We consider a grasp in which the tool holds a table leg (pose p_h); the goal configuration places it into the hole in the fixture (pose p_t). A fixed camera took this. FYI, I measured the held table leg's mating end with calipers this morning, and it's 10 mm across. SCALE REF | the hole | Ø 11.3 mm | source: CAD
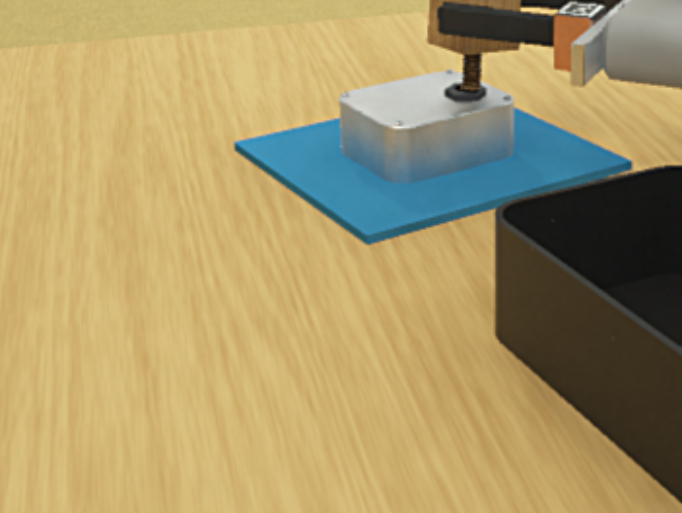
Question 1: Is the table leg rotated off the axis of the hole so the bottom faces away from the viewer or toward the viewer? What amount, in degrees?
toward, 6°

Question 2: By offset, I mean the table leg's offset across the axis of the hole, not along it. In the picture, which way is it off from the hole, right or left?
right

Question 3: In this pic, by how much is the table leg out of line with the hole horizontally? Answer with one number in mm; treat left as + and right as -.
-2.6 mm

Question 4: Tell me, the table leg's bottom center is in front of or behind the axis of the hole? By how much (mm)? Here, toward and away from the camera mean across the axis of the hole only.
Unclear from this view: probably between 8.0 mm in front and 5.0 mm behind. A closer look or another angle would help.

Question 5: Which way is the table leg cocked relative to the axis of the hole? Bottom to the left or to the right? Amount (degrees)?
left, 3°
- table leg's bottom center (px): (471,87)
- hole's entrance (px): (465,88)
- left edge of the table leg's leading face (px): (461,87)
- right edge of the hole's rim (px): (477,87)
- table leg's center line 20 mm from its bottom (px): (472,46)
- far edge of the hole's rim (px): (465,84)
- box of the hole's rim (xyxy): [454, 84, 477, 91]
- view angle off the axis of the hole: 71°
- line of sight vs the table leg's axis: 77°
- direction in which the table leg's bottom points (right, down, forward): [-0.03, 0.96, 0.30]
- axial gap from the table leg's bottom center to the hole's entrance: 0.7 mm
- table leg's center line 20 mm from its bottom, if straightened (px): (470,48)
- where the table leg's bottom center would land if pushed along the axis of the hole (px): (471,89)
